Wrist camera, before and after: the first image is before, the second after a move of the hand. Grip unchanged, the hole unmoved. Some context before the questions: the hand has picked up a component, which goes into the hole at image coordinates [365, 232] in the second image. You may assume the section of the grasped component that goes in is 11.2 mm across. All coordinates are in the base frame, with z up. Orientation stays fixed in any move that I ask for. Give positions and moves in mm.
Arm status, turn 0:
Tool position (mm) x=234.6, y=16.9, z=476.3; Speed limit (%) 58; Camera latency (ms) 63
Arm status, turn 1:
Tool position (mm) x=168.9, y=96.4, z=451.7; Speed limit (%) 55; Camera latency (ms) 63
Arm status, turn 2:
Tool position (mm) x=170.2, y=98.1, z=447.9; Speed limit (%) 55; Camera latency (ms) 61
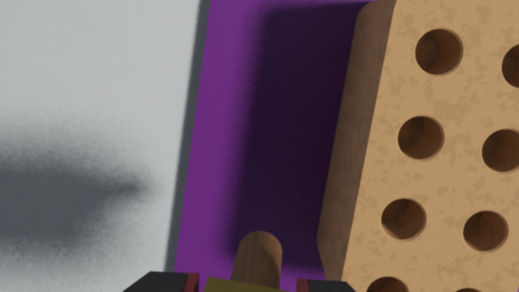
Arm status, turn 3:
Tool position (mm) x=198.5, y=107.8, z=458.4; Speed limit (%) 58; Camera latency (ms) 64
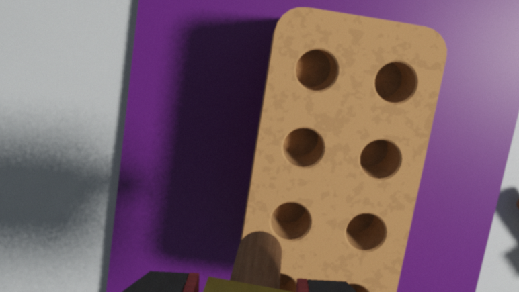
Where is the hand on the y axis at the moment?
107.8

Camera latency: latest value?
64 ms

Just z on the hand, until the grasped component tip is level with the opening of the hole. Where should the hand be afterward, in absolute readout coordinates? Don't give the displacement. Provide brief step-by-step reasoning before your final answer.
Now at x=198.5, y=107.8, z=458.4
Move by x=0.0, y=0.0, z=-15.5
x: 198.5 + 0.0 = 198.5
y: 107.8 + 0.0 = 107.8
z: 458.4 - 15.5 = 442.9
Answer: x=198.5, y=107.8, z=442.9
